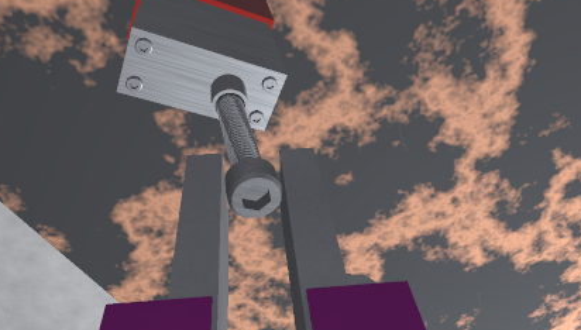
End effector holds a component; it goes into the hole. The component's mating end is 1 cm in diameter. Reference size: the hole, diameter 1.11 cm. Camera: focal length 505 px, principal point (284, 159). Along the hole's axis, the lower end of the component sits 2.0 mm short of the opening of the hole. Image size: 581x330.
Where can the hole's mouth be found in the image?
(230, 106)
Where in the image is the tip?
(230, 106)
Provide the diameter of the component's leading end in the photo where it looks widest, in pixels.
26 px
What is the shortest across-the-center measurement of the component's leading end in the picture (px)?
23 px
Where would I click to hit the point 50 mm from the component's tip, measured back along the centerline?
(252, 184)
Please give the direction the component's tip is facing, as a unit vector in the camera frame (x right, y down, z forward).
[-0.21, -0.53, 0.82]
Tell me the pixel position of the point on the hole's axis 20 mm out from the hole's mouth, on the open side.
(233, 133)
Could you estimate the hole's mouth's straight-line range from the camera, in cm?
18.9 cm
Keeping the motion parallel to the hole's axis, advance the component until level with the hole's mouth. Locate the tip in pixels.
(229, 104)
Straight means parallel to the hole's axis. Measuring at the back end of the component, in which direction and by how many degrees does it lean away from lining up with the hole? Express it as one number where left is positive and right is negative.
-4°
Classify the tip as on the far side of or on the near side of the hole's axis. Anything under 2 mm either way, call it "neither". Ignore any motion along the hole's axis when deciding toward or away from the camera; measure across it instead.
neither
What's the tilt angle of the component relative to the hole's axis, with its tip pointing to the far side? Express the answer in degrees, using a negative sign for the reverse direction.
0
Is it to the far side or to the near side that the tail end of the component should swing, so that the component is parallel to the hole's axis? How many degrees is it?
0 degrees
